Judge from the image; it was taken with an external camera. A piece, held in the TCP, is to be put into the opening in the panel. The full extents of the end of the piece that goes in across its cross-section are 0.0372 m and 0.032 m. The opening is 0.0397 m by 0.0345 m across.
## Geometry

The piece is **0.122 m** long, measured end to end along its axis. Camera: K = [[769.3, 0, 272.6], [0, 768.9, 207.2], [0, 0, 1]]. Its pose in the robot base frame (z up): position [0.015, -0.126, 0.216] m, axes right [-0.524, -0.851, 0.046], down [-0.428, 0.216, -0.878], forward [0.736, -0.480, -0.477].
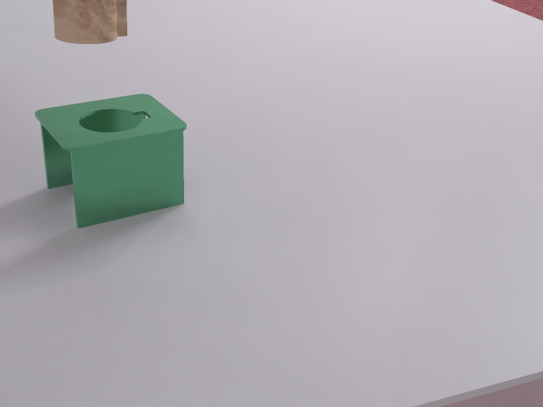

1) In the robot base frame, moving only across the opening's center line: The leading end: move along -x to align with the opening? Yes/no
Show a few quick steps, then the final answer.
Move right ≈ 10.0 mm, along [-0.33, -0.94, 0.00]
Move to the far side ≈ 1.5 mm, along [0.94, -0.33, 0.00]
x: 10.0 × -0.33 + 1.5 × 0.94 = -1.9 mm
Final answer: yes
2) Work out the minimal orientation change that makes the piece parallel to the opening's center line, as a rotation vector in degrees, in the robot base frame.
[-3, -2, 0]
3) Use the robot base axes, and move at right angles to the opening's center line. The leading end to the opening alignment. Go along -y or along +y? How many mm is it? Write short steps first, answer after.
Move right ≈ 10.0 mm, along [-0.33, -0.94, 0.00]
Move to the far side ≈ 1.5 mm, along [0.94, -0.33, 0.00]
y: 10.0 × -0.94 + 1.5 × -0.33 = -9.9 mm
Final answer: 9.9 mm -y
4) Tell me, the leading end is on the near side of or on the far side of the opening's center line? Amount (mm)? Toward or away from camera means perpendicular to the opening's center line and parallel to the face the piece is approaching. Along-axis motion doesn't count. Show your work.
Leading end at (86, 36), opening at (110, 120)
Gap along the axis ≈ 48.2 mm
Pushed straight in, it lands at (92, 122)
Its miss has a component of 1.0 px to the near side
Scale that way ≈ 0.68 px/mm
Offset = 1.0 / 0.68 = 1.5 mm
Final answer: 1.5 mm to the near side
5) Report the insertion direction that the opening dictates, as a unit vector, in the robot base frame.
[0.00, 0.00, -1.00]
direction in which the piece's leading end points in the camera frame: [-0.07, 0.90, 0.43]
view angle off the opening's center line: 68°
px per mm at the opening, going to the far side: 0.7
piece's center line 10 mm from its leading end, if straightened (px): (84, 17)
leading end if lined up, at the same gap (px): (105, 35)
